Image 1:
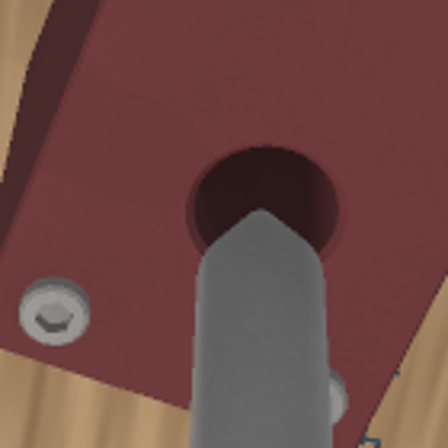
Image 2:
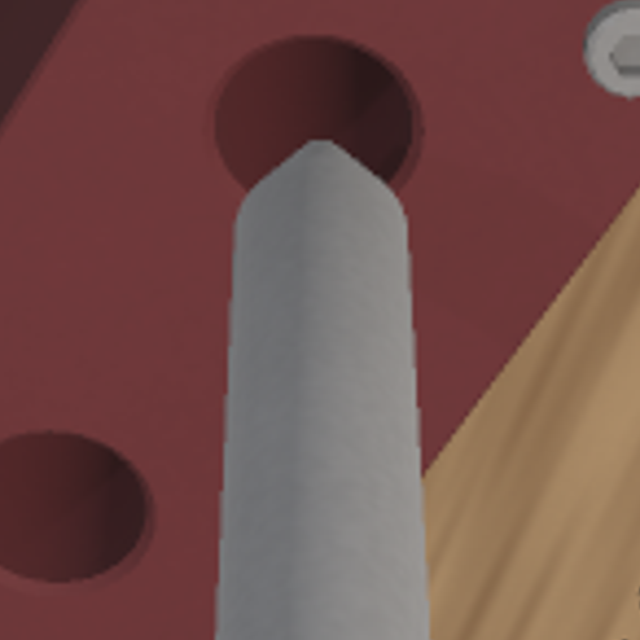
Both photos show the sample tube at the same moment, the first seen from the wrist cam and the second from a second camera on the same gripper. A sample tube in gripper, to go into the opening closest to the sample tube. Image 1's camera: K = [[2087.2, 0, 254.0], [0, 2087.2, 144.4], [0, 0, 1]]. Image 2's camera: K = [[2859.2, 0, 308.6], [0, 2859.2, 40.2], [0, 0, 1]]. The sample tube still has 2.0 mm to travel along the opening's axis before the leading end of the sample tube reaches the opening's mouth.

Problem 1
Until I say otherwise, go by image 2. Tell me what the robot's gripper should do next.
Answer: It's lined up and straight, so slide it straight in.
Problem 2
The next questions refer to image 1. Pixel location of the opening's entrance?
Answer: [266, 214]
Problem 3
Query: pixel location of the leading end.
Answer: [260, 223]
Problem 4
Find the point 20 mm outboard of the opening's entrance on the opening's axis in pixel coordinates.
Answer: [267, 361]
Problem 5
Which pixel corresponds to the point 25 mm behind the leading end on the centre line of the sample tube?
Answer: [261, 418]
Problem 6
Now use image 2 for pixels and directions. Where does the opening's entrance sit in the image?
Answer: [313, 132]
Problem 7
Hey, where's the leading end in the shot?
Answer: [320, 157]
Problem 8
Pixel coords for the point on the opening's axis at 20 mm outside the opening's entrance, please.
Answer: [313, 334]
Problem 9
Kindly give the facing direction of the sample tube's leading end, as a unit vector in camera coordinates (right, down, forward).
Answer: [0.00, -0.46, 0.89]
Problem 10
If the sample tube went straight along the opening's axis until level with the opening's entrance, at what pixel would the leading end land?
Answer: [320, 139]
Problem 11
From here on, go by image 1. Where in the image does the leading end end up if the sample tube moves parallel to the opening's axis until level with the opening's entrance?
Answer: [260, 210]
